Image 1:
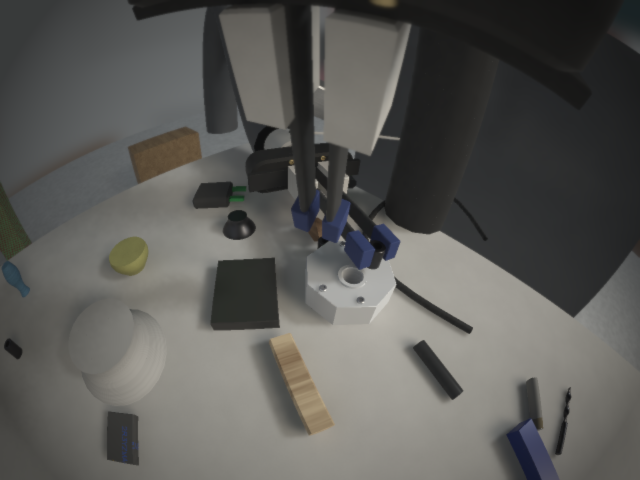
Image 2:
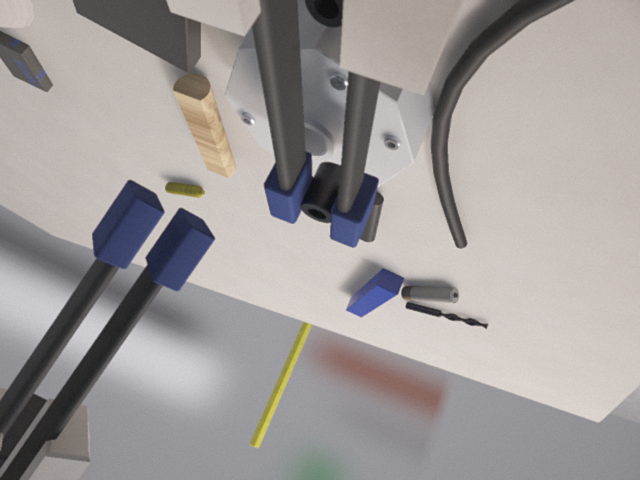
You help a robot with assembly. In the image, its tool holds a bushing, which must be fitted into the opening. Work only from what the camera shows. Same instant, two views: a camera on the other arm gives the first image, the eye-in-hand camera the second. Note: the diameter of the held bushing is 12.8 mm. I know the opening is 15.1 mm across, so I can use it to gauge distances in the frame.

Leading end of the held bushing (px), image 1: (371, 262)
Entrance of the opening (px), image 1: (352, 275)
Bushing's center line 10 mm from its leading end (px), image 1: (374, 253)
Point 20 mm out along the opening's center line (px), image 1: (357, 256)
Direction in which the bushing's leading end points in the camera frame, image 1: [-0.10, 0.74, 0.67]
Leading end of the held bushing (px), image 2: (335, 172)
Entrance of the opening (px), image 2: (306, 141)
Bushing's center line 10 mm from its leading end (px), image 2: (324, 196)
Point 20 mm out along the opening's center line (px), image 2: (283, 186)
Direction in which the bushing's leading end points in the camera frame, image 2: [0.38, -0.86, 0.33]
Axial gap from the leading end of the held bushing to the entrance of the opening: 8 mm
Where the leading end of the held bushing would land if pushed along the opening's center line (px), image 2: (343, 155)
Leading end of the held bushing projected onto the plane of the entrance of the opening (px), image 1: (369, 270)
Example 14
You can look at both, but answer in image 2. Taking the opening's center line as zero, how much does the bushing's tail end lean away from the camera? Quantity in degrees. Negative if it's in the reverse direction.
1
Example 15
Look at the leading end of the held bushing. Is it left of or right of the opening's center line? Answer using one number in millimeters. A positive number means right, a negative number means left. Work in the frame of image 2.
14
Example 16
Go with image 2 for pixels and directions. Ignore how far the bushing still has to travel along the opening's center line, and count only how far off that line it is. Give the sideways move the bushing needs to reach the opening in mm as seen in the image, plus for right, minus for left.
-14 mm
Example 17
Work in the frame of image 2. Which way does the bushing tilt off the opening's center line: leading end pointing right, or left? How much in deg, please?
1 degree left
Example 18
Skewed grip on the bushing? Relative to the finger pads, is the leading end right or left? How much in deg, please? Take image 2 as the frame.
1 degree left
